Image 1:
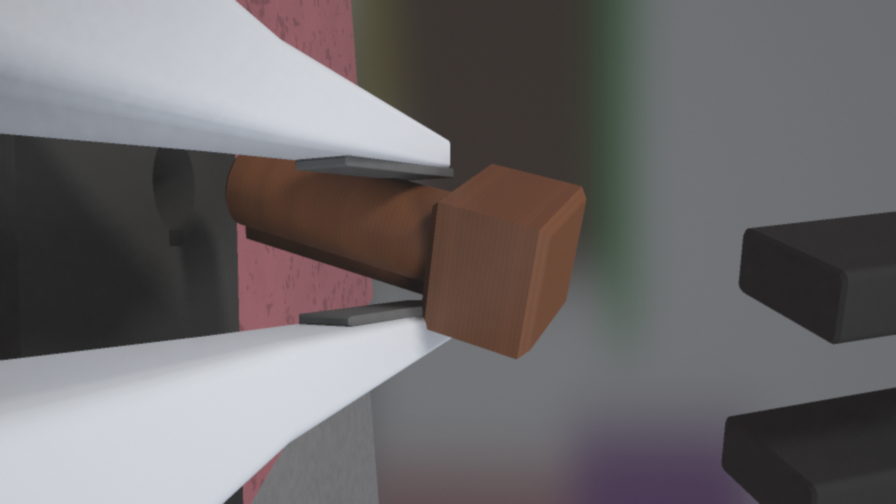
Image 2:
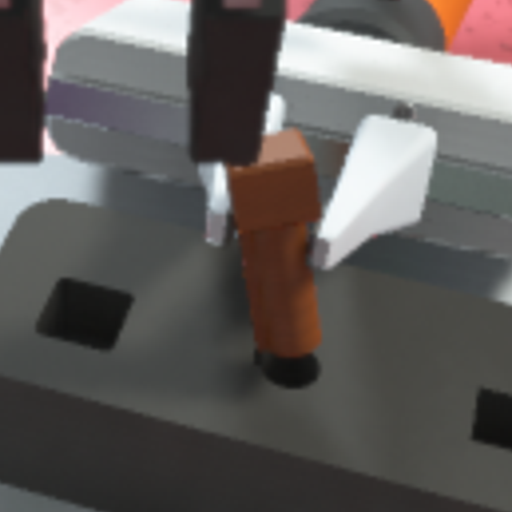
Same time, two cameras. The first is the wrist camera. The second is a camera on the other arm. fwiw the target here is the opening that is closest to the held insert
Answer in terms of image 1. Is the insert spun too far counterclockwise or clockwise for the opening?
Counterclockwise
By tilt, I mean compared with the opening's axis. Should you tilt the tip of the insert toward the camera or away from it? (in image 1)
toward
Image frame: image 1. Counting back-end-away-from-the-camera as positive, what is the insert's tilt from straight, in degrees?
-15 degrees
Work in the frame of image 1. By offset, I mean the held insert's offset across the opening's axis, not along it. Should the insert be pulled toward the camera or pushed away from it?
pulled
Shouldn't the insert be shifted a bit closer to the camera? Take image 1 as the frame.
Yes
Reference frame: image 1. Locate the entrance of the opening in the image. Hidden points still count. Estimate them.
(174, 184)
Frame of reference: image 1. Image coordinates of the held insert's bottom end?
(249, 182)
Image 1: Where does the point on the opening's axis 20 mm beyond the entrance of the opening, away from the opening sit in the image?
(333, 180)
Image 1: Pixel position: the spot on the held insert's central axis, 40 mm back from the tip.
(553, 271)
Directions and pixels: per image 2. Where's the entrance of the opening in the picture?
(290, 365)
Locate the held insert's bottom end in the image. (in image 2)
(293, 343)
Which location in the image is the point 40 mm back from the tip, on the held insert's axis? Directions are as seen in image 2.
(265, 151)
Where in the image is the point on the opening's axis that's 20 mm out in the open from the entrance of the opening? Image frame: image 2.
(301, 294)
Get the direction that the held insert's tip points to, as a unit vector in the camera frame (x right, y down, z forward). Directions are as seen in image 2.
[0.18, 0.91, 0.37]
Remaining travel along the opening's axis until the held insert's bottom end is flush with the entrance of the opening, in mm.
8.8 mm
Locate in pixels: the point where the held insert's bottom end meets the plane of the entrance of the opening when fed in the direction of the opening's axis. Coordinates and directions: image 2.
(288, 374)
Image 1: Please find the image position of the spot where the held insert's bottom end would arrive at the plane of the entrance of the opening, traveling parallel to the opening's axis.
(182, 184)
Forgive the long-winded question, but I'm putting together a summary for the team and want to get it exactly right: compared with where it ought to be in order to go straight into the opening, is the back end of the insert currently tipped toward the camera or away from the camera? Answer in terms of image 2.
Away
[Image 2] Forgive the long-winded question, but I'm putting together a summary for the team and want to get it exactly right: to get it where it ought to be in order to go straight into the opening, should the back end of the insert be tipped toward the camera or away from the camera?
Toward
